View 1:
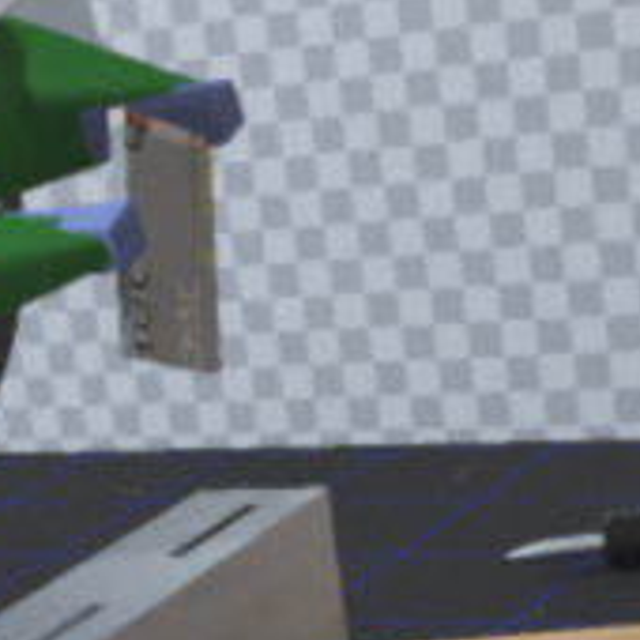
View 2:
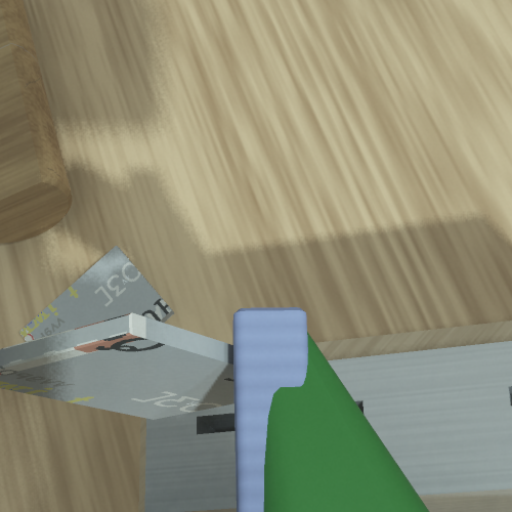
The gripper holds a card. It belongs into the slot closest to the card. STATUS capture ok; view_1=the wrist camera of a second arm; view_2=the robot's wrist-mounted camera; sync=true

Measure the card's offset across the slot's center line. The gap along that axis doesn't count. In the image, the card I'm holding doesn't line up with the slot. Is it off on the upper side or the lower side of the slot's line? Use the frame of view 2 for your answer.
lower
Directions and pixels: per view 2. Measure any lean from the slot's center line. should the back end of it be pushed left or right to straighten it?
right
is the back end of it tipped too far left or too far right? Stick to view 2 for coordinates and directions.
left
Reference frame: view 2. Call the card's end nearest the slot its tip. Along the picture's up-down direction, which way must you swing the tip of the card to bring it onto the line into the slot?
Downward
